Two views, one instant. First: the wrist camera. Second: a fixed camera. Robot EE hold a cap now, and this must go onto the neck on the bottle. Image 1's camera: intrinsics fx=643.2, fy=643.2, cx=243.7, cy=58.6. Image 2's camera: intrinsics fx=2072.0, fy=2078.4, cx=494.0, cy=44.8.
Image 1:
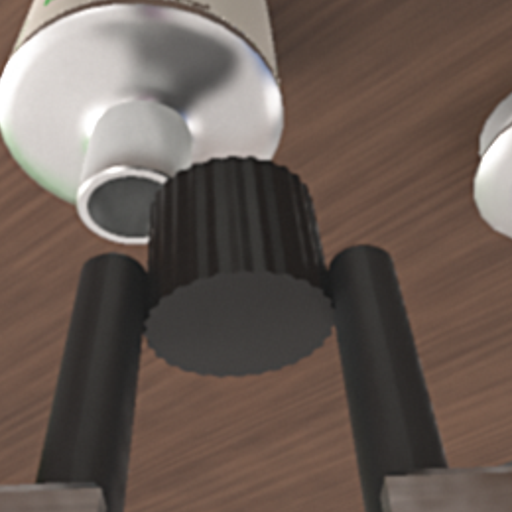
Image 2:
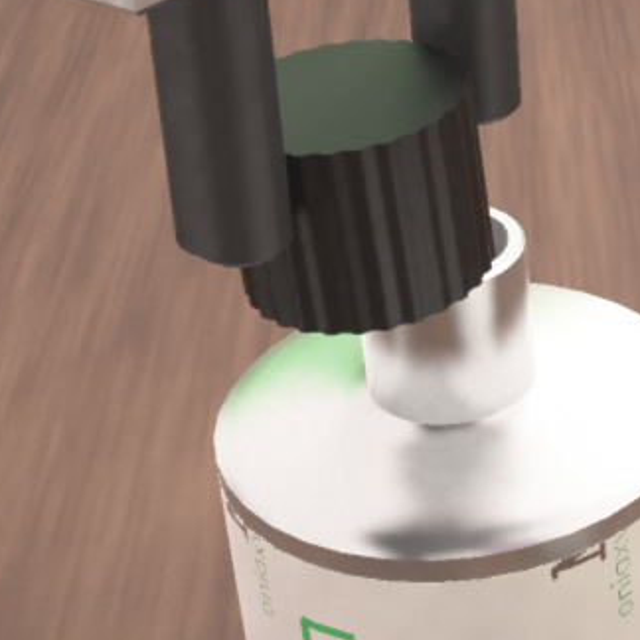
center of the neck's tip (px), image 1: (133, 208)
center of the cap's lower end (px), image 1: (231, 213)
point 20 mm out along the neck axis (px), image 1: (122, 307)
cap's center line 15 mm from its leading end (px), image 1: (238, 293)
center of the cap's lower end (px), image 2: (370, 266)
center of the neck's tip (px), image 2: (437, 242)
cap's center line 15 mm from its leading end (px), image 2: (349, 142)
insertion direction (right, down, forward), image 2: [0.09, 0.91, 0.40]
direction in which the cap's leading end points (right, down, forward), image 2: [0.12, 0.91, 0.40]
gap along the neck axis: 8 mm
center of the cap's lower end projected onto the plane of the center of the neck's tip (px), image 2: (377, 326)
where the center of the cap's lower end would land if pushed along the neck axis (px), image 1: (230, 180)
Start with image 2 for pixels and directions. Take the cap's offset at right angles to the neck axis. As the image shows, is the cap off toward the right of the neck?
No
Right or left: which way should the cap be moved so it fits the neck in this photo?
right
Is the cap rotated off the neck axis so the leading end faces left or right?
right
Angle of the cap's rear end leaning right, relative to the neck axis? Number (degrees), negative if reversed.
-2
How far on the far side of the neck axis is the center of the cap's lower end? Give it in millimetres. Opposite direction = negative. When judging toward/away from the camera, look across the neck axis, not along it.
-17
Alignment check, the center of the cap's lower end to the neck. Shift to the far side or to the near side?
far side
